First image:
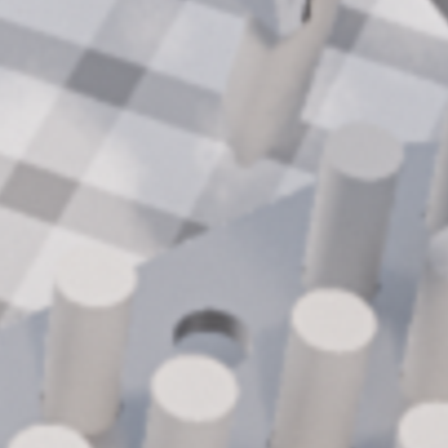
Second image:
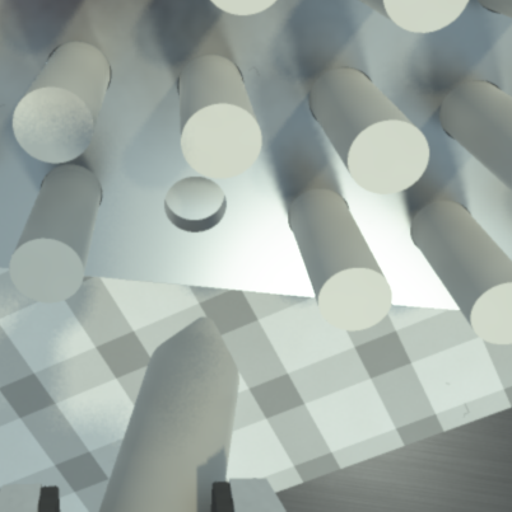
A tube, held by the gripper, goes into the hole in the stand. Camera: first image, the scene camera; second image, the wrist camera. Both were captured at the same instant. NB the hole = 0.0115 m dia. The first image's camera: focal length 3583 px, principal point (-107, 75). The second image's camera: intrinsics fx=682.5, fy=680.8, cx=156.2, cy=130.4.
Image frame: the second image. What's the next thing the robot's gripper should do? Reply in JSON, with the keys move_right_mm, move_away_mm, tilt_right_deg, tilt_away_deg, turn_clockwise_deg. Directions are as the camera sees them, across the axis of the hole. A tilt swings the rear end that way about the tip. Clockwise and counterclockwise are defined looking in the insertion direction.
{"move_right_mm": -0.1, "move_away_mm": 0.7, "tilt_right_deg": 11, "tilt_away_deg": 1, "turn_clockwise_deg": 0}
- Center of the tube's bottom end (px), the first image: (243, 161)
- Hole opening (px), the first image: (212, 339)
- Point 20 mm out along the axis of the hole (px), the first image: (227, 244)
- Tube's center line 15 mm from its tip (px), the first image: (271, 75)
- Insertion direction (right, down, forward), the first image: [-0.04, 0.71, 0.71]
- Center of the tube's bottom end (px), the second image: (205, 325)
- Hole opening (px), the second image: (195, 204)
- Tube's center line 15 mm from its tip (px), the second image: (186, 405)
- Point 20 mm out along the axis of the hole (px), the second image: (199, 262)
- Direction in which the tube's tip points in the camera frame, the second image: [0.21, -0.33, 0.92]
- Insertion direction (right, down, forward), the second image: [0.02, -0.35, 0.94]
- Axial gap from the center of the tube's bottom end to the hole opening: 3.71 cm
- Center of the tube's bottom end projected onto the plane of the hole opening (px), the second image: (195, 201)
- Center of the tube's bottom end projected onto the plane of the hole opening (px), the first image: (215, 342)
